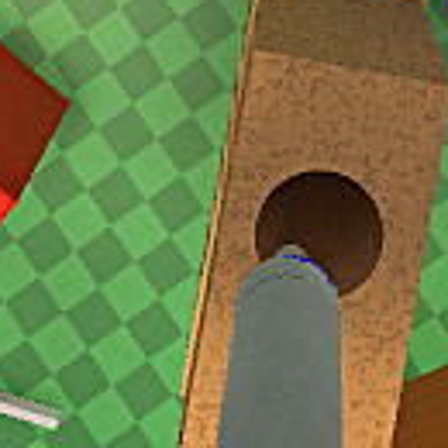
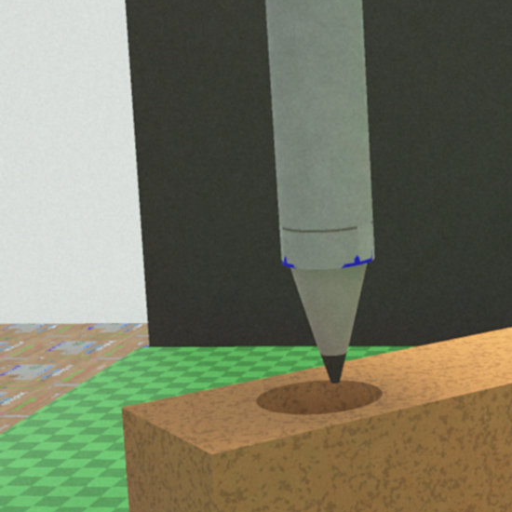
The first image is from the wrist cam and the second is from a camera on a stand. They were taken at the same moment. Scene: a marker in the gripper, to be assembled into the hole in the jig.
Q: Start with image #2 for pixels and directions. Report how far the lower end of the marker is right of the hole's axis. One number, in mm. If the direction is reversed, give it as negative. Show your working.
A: Leading end at (335, 382), hole at (319, 396)
Gap along the axis ≈ 3.1 mm
Pushed straight in, it lands at (336, 400)
Its miss has a component of 16.3 px right
Scale that way ≈ 6.13 px/mm
Offset = 16.3 / 6.13 = 2.7 mm
Final answer: 2.7
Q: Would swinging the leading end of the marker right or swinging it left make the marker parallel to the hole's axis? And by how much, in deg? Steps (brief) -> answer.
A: Leading end at (335, 382)
50 mm back along its center line: (318, 73)
If it were straight, that would be at (320, 73)
The difference has a component of 2.0 px left
At about 6.43 px/mm, that's 2.0 / 6.43 = 0.3 mm
Its tail end leans asin(0.3 / 50) = 0° that way
Final answer: 0°
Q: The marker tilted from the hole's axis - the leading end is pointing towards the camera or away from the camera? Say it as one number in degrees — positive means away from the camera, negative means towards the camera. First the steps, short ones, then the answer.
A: If it were straight, the marker would be seen about 75° from end-on
It's seen about 73° from end-on
Its tail end leans 75 - 73 = 2° towards the camera, so its leading end points away from the camera
Final answer: 2
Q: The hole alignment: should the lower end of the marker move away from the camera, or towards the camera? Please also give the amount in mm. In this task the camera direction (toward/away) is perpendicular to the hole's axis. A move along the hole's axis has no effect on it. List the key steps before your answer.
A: Image #2: leading end at (335, 382), hole at (319, 396)
Image #1: leading end at (292, 244), hole at (319, 235)
Let g be the gap along the axis, d the offset away from image #2's camera, and s the offset to the right in image #2
s ≈ 2.7 mm
In image #2 it looks 2.1 mm out along the axis: 0.96 g + 0.26 d = 2.1
In image #1 it looks -4.3 mm across the axis (right is positive): 0.73 d - 0.68 s = -4.3
Solving: g = 3.1 mm, d = -3.4 mm
Final answer: away, 3.4 mm
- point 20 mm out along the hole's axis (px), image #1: (321, 301)
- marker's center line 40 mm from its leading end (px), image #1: (283, 388)
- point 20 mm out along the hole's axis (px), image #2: (313, 277)
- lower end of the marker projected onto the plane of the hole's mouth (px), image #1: (292, 234)
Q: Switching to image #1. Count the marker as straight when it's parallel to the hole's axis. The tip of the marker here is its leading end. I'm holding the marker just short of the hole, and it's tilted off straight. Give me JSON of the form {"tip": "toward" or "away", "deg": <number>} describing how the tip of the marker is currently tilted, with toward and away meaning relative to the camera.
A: {"tip": "away", "deg": 2}
